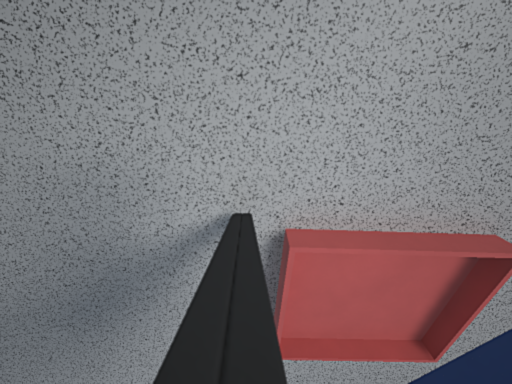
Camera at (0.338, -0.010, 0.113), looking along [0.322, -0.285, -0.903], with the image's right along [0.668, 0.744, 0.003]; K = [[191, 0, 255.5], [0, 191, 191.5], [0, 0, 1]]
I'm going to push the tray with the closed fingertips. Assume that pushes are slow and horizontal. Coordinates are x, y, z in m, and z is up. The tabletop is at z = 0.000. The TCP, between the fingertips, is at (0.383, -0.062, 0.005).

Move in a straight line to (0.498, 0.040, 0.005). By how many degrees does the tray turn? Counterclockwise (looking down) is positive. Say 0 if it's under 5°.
0

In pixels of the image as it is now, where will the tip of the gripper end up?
(459, 235)

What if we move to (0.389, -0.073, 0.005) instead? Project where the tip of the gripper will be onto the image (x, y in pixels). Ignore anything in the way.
(237, 230)
